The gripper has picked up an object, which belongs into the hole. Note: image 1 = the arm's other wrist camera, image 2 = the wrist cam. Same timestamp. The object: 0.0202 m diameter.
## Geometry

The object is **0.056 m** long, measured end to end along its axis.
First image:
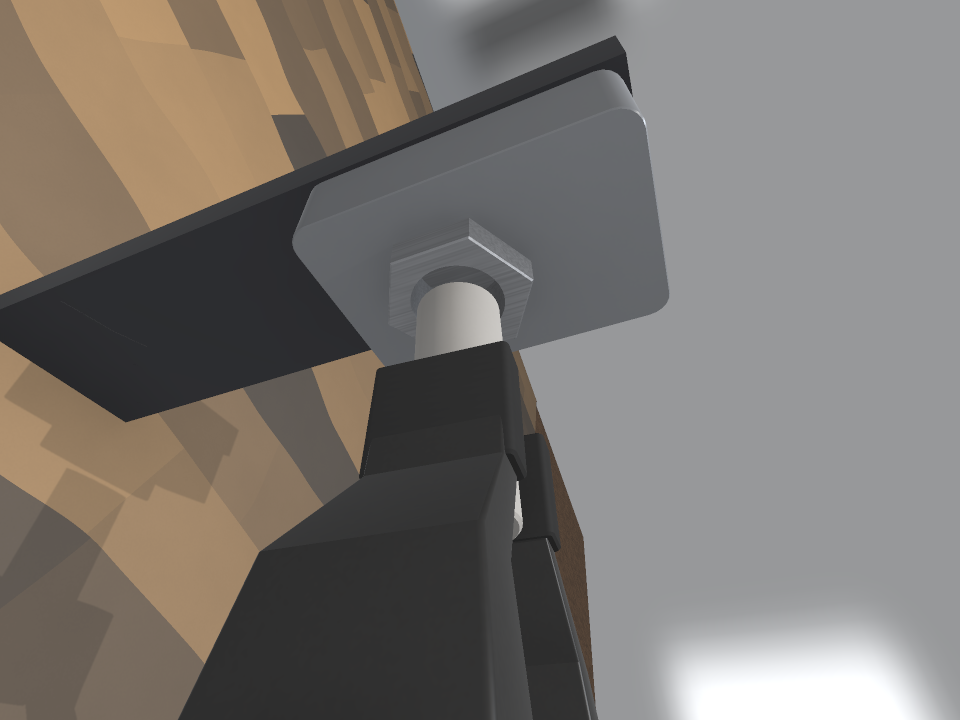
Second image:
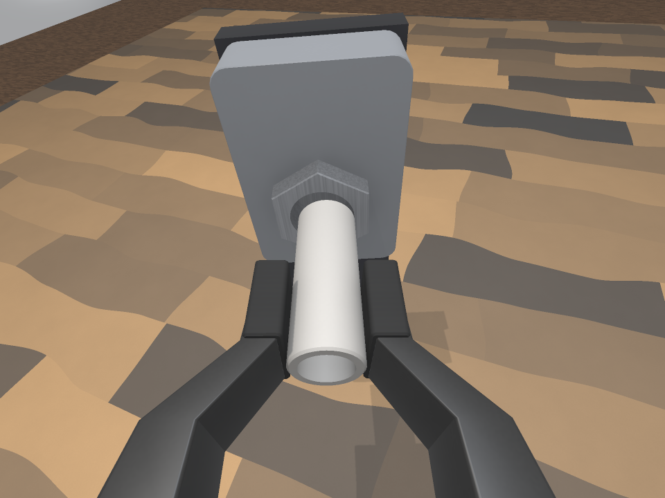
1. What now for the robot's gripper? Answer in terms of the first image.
Shift the object 2 mm toward the camera. Then guide it straight in.
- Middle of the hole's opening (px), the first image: x=457, y=304
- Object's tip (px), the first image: x=458, y=314
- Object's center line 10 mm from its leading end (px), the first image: x=459, y=343
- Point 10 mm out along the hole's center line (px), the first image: x=457, y=332
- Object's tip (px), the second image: x=326, y=222
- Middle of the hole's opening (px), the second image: x=322, y=217
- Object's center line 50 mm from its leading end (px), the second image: x=326, y=348
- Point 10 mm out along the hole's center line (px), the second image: x=322, y=237
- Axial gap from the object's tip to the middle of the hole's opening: 2 mm
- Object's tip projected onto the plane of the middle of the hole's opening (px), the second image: x=326, y=218
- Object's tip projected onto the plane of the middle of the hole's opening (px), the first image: x=458, y=309
